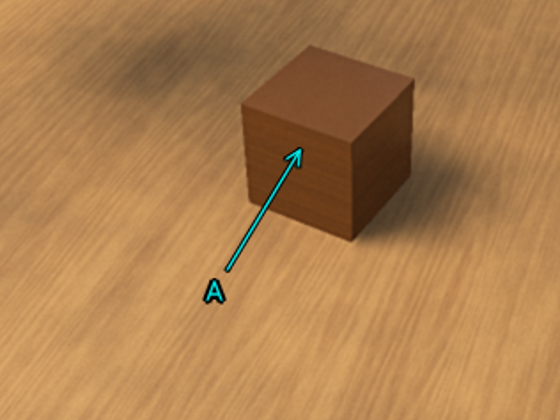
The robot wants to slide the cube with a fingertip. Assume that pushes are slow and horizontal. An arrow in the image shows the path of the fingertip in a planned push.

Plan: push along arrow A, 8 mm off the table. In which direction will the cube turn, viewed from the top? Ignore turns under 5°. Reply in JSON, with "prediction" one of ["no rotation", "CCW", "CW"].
{"prediction": "CW"}
